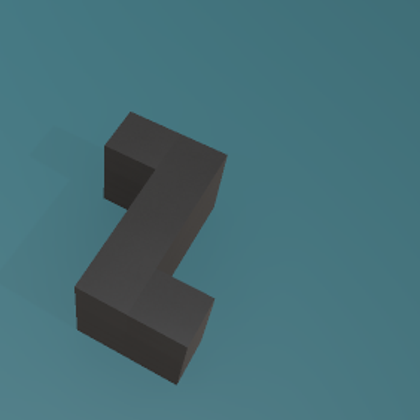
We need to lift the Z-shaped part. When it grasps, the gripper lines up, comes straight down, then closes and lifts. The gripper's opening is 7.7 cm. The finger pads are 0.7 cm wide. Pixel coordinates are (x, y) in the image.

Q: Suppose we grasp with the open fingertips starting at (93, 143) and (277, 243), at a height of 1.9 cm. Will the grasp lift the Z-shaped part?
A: Yes.
